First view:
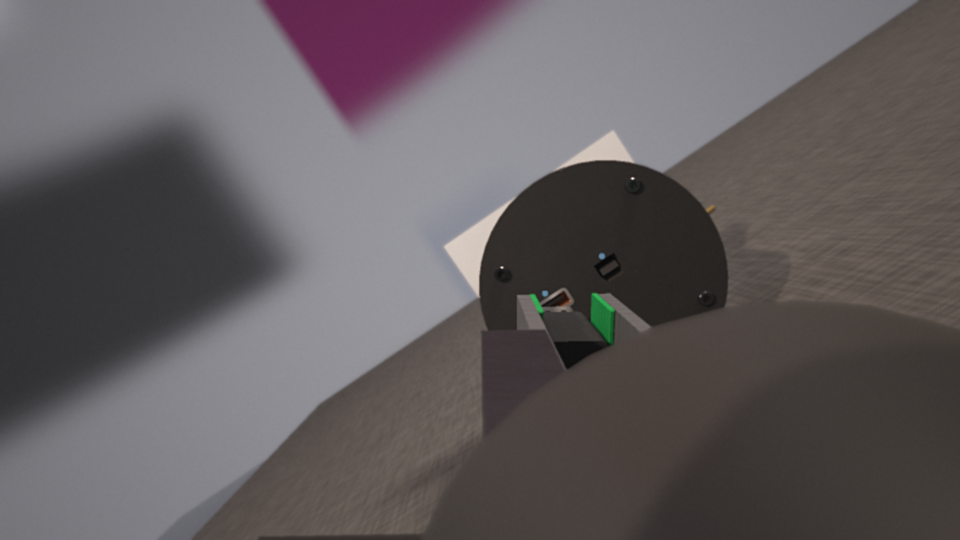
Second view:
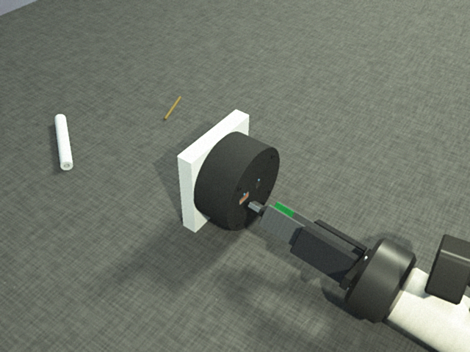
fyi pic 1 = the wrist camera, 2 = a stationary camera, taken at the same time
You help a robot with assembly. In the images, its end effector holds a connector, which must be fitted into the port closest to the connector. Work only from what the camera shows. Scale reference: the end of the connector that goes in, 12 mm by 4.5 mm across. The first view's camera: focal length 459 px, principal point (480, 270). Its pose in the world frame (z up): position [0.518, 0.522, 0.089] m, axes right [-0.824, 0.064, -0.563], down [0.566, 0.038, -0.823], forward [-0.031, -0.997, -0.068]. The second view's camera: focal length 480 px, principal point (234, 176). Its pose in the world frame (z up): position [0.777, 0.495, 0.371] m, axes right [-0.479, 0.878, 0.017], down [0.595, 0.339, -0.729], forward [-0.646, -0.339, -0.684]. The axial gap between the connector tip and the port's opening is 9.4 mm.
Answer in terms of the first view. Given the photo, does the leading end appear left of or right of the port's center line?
Left
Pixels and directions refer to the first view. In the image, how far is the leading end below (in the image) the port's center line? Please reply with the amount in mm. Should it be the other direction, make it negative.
0.9
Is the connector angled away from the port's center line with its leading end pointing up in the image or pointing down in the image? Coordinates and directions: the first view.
Up
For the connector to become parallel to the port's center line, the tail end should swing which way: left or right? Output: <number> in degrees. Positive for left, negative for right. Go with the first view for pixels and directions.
3
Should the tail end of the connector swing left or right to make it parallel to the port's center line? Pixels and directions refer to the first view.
Left
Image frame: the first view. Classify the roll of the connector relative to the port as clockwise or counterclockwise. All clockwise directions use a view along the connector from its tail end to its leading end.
Clockwise
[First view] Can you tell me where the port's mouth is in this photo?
(553, 305)
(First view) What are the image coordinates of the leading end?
(552, 313)
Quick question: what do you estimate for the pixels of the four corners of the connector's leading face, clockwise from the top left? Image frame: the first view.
(535, 306), (570, 306), (570, 319), (534, 319)
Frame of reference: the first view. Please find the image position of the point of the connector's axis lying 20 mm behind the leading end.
(563, 331)
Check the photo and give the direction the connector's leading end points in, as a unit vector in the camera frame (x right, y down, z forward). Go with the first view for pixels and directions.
[-0.01, -0.18, 0.98]
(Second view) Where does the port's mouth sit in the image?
(244, 198)
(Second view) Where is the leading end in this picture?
(251, 203)
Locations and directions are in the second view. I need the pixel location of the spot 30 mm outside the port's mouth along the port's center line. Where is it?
(271, 212)
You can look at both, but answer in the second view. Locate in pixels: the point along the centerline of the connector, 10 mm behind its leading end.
(260, 209)
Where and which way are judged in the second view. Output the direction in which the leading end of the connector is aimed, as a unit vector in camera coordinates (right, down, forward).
[-0.80, -0.47, 0.36]
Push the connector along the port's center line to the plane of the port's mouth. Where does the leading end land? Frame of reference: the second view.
(243, 199)
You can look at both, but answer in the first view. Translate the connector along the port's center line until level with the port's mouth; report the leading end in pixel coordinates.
(549, 307)
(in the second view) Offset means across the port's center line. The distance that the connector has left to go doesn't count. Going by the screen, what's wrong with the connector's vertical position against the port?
It's low
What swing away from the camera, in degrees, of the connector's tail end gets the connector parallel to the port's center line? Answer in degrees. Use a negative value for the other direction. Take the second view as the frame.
-4
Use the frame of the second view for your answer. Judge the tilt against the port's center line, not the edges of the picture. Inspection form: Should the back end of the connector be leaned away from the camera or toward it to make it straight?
The back end should be leaned 4° toward the camera.
